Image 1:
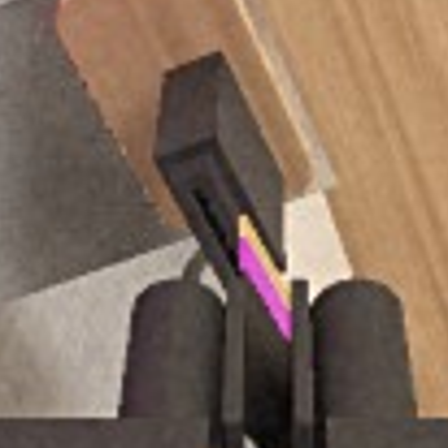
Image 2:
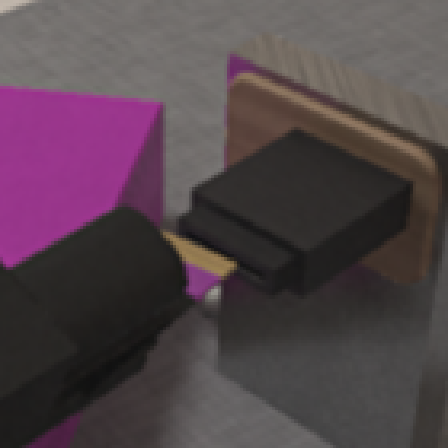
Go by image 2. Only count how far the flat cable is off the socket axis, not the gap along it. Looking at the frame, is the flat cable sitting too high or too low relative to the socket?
Too high

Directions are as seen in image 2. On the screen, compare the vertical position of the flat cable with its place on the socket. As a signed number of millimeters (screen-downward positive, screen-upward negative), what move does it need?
+3.8 mm

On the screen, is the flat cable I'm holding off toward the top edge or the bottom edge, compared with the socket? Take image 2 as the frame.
top

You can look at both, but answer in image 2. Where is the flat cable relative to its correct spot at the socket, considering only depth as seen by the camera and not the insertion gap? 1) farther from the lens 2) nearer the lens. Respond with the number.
2

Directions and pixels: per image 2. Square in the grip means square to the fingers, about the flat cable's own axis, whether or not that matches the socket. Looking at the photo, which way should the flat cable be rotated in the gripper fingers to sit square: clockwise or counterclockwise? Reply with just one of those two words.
clockwise

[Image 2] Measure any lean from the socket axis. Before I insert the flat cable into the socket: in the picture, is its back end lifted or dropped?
Dropped

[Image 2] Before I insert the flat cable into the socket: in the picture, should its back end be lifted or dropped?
Lifted
